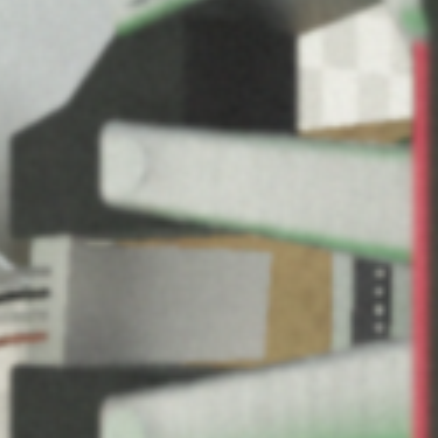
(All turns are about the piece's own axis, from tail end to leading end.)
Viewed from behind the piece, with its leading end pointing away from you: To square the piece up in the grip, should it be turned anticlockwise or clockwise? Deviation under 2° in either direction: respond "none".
anticlockwise
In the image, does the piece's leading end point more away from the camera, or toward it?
away
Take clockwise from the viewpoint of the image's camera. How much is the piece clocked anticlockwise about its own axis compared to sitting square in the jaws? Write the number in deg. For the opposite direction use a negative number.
-5
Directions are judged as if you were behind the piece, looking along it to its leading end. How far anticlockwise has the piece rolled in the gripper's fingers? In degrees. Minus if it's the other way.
-5
